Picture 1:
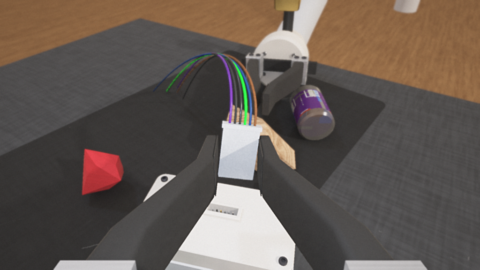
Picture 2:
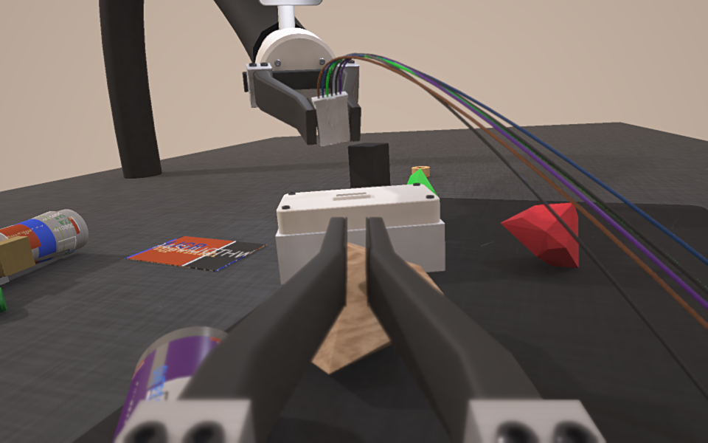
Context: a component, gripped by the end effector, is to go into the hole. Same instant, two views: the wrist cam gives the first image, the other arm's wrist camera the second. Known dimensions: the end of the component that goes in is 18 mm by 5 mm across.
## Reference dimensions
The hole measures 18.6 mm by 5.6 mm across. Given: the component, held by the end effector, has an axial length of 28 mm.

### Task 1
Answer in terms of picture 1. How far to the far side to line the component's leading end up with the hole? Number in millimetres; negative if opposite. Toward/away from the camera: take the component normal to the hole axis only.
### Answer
3.6
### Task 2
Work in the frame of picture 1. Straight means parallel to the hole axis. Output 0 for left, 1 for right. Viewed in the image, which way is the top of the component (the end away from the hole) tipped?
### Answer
1
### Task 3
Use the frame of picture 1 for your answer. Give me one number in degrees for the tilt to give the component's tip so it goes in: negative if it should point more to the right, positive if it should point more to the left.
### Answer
-7.5°
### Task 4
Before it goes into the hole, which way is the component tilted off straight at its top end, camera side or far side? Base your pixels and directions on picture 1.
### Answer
Far side
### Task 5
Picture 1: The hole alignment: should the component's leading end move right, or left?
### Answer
Left
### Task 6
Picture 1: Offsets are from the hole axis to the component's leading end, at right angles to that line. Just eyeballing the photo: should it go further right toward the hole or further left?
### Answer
It should go further left.
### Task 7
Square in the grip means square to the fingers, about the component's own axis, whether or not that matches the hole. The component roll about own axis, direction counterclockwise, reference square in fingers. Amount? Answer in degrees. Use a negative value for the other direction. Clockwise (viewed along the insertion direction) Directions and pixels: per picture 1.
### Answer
1.5
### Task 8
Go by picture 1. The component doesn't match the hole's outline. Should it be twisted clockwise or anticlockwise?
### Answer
clockwise
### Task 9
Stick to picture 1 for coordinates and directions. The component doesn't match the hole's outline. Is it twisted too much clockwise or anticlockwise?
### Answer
anticlockwise
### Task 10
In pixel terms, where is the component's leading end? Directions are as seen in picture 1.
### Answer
[235, 176]
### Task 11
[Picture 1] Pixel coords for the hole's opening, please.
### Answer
[222, 209]
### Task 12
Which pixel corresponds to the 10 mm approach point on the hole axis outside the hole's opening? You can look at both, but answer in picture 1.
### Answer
[222, 198]
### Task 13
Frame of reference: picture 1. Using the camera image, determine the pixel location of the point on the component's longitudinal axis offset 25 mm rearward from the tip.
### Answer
[241, 130]
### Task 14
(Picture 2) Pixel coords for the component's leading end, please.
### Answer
[334, 141]
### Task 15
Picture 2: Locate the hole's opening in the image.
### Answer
[351, 194]
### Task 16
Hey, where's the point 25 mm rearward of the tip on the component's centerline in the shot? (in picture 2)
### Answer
[330, 101]
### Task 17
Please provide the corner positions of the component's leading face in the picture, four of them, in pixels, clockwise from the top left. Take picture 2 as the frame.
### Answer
[319, 143], [348, 137], [350, 140], [321, 146]
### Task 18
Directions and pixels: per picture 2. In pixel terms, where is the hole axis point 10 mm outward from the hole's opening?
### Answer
[350, 178]
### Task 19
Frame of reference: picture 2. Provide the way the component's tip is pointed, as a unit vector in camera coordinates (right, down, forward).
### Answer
[0.07, 0.78, 0.62]
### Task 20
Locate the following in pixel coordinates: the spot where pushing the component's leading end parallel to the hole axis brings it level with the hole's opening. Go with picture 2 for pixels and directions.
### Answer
[338, 194]
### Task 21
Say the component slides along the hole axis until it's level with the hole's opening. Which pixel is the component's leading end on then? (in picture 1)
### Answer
[234, 214]
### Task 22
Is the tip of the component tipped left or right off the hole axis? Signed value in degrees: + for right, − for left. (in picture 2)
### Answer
1.6
